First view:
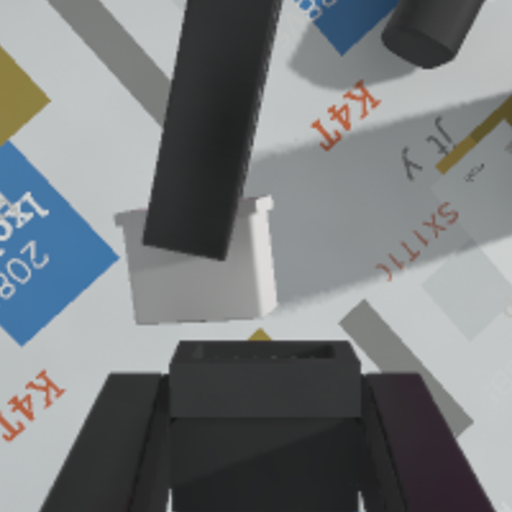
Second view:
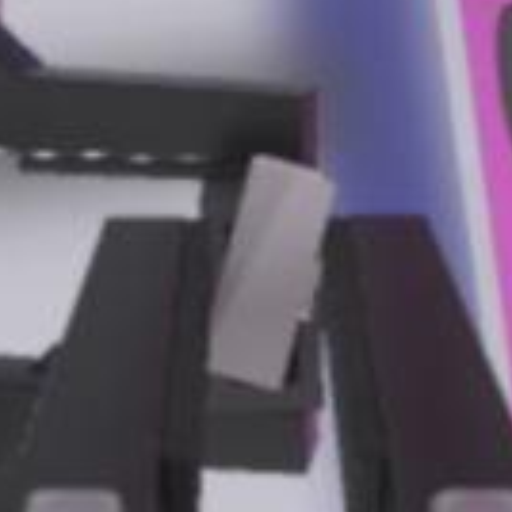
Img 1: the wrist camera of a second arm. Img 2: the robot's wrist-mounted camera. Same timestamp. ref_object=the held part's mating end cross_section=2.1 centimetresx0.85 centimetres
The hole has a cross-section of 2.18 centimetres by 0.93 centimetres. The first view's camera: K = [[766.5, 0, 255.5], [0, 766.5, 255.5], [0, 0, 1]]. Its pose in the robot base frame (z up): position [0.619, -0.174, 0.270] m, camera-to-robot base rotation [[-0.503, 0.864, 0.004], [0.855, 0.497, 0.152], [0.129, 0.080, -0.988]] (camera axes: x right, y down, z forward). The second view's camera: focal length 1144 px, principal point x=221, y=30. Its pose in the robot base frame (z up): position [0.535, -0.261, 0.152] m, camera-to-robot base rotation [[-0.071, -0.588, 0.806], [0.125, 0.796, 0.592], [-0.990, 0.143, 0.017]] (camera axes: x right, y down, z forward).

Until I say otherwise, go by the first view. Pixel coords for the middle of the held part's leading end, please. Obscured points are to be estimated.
x=207, y=316
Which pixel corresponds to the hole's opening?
x=264, y=351
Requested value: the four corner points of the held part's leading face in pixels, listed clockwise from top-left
x=133, y=326, x=155, y=314, x=278, y=307, x=264, y=319
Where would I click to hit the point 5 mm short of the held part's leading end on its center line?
x=203, y=284
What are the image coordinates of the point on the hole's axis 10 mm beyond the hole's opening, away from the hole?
x=264, y=287
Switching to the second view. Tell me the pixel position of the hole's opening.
x=262, y=303
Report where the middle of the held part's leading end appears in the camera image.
x=266, y=246
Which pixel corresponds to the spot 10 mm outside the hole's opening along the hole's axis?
x=262, y=332
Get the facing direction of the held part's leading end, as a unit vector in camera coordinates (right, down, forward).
[0.04, 0.01, 1.00]
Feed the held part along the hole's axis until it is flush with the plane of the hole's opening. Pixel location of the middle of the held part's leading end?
x=266, y=234
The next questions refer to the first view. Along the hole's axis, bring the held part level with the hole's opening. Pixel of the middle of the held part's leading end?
x=207, y=350
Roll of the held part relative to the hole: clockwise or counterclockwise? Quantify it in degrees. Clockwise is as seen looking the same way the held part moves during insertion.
16° clockwise
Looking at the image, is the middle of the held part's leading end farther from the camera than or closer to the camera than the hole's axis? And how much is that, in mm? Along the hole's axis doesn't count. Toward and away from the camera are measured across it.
0.8 mm farther
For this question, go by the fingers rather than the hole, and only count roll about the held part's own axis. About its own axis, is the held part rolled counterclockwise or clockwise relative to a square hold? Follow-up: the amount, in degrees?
16° clockwise
